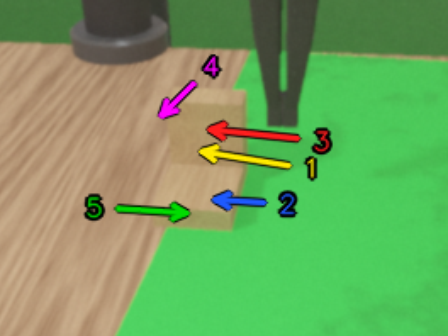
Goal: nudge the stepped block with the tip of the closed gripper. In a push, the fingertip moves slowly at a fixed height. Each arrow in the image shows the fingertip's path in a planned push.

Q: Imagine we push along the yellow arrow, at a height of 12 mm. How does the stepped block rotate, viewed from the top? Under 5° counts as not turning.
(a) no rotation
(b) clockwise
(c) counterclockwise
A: c
